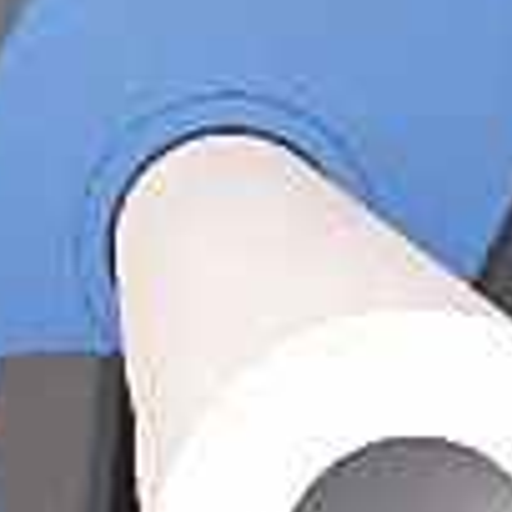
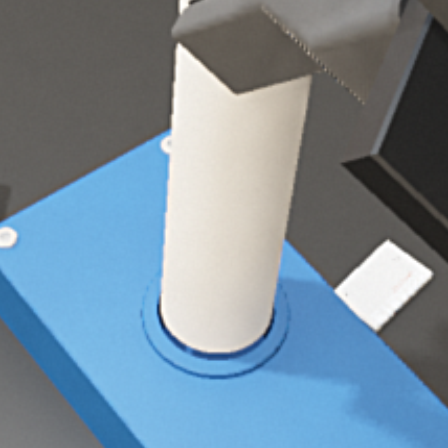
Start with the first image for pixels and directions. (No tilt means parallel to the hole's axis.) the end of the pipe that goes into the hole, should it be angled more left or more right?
right

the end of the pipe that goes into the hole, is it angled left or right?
left

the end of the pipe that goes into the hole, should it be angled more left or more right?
right
